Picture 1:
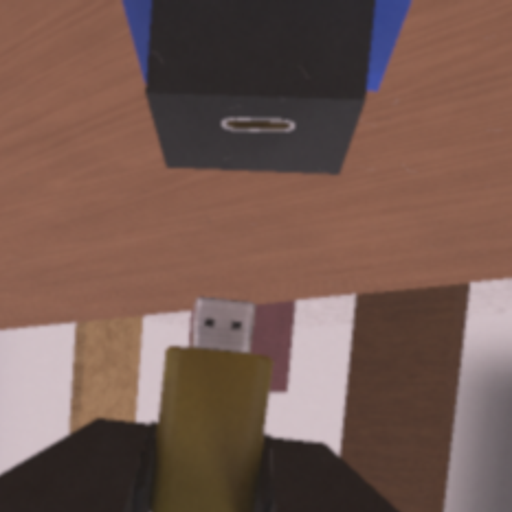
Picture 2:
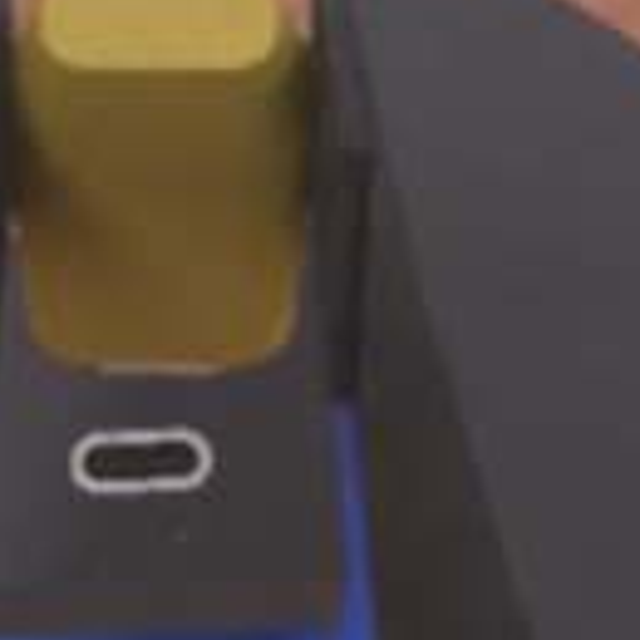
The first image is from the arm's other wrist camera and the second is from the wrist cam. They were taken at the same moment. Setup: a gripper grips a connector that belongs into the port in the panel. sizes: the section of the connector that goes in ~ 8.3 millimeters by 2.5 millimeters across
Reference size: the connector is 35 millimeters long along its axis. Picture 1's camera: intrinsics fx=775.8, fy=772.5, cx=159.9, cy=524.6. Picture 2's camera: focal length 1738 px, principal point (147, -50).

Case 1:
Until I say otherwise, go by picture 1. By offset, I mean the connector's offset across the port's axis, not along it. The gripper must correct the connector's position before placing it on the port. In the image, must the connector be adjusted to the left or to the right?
To the right
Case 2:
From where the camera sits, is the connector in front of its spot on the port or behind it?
in front
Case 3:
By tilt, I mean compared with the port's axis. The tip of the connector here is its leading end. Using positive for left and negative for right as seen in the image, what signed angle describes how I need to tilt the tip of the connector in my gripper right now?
2°
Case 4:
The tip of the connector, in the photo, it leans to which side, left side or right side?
right
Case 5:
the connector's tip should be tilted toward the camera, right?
no
